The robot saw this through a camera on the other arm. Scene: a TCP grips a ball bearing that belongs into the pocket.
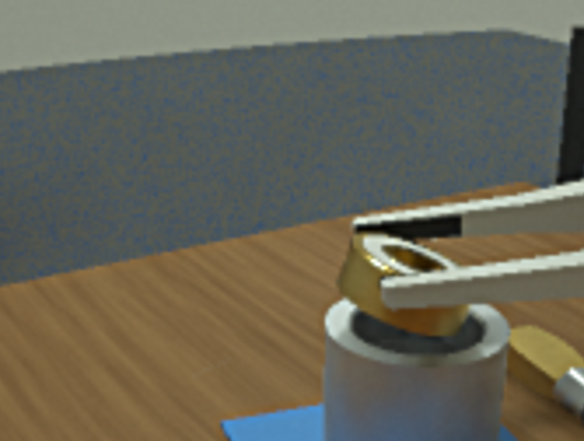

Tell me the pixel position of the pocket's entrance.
[417, 323]
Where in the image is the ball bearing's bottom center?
[399, 304]
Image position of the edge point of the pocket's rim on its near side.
[416, 353]
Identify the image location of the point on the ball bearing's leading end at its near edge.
[398, 327]
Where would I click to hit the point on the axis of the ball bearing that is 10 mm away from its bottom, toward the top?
[411, 272]
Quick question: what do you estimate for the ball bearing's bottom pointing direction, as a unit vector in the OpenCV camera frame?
[-0.36, 0.90, 0.24]
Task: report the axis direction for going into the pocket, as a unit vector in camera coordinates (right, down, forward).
[-0.07, 0.94, 0.34]
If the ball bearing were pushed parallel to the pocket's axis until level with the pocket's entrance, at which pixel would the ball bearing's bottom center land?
[398, 324]
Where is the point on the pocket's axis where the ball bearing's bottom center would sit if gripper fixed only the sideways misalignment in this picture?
[419, 303]
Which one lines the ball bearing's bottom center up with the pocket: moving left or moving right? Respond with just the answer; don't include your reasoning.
right
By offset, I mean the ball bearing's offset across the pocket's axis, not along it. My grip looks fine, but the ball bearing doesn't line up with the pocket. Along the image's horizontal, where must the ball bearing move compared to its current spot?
To the right of it.
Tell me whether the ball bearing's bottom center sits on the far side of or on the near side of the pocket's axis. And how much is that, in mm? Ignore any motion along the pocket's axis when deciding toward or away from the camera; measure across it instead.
Can't tell exactly from this view: probably between 10 mm to the near side and 1 mm to the far side. I'd look again from closer, or from another side.
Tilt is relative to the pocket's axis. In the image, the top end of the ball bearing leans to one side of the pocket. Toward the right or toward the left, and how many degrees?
Toward the right, 17°
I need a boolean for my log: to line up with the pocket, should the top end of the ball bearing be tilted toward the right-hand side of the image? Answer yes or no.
no
